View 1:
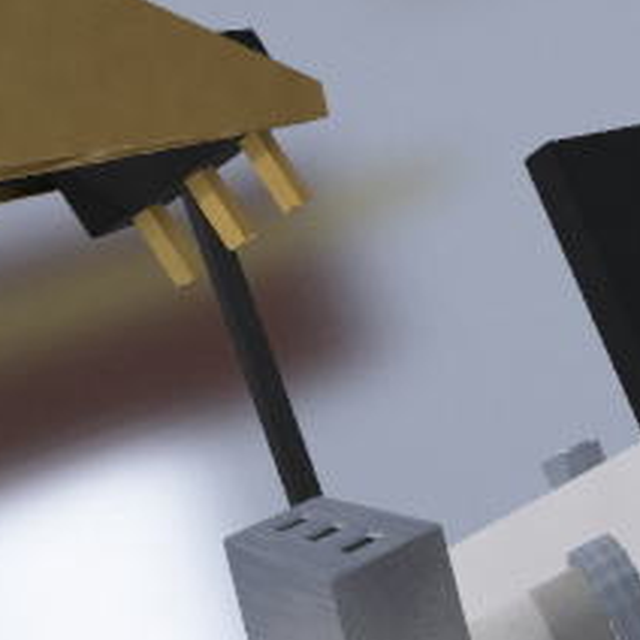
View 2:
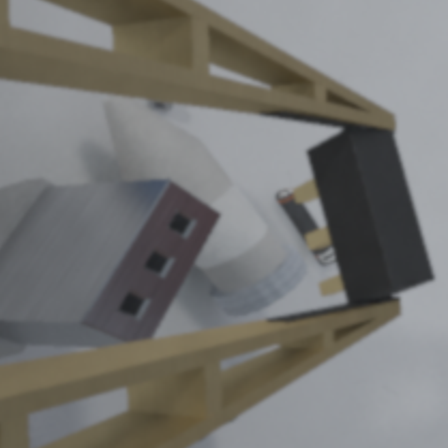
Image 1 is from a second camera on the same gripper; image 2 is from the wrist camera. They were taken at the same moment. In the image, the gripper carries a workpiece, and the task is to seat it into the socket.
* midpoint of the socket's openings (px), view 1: (323, 530)
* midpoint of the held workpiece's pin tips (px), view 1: (244, 242)
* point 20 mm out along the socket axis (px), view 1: (291, 404)
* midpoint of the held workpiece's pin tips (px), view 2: (313, 242)
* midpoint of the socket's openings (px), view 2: (159, 262)
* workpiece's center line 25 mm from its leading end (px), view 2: (383, 209)
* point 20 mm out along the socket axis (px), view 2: (217, 262)
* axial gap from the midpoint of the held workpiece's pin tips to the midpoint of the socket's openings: 45.9 mm
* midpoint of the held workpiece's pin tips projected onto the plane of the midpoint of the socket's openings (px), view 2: (175, 245)
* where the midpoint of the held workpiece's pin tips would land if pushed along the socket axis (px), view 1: (315, 522)

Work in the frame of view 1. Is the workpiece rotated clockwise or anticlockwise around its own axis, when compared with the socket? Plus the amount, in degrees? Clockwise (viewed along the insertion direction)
anticlockwise, 33°

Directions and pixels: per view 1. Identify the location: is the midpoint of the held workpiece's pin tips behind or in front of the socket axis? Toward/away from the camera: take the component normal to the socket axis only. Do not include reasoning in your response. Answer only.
behind

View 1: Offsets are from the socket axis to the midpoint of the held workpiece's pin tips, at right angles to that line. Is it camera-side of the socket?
No.
